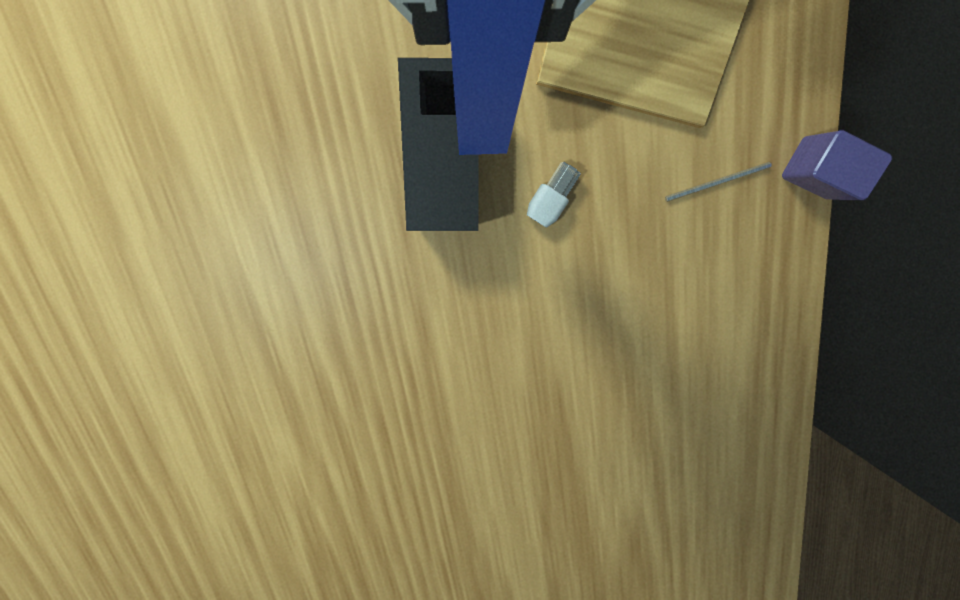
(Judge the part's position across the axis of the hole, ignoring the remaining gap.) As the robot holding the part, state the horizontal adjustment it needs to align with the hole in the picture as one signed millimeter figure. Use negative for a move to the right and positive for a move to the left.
+17.5 mm

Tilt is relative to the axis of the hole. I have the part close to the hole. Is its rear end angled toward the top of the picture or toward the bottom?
Top

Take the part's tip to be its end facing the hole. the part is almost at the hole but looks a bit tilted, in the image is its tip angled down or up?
its tip is angled down.

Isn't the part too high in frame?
No

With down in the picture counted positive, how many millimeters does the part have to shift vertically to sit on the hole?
-20.9 mm
